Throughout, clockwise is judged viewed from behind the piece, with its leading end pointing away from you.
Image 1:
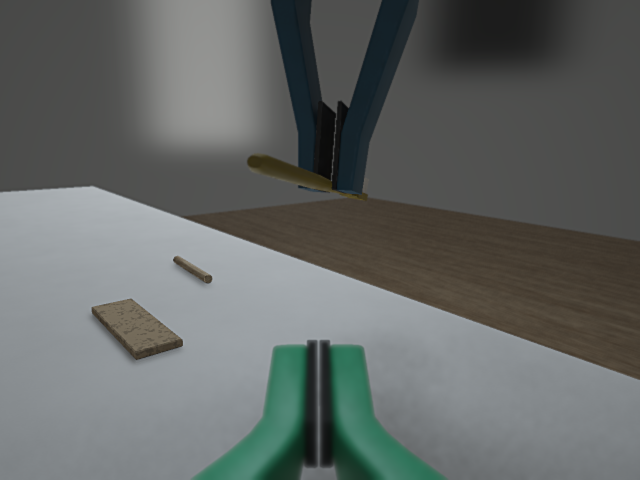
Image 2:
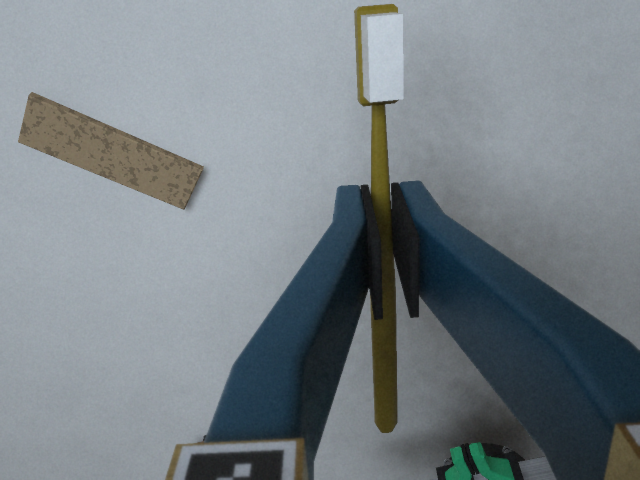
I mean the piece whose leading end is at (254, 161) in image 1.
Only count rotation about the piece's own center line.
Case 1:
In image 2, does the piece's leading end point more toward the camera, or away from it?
away
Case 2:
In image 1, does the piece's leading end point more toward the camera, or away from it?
toward
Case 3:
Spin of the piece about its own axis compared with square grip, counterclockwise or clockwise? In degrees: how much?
counterclockwise, 7°
